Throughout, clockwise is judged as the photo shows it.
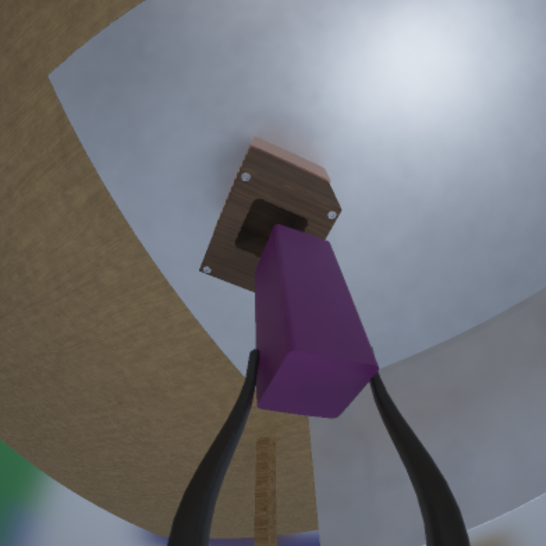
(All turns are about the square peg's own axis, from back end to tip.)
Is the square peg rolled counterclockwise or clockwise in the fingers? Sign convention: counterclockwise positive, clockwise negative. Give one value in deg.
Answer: -26
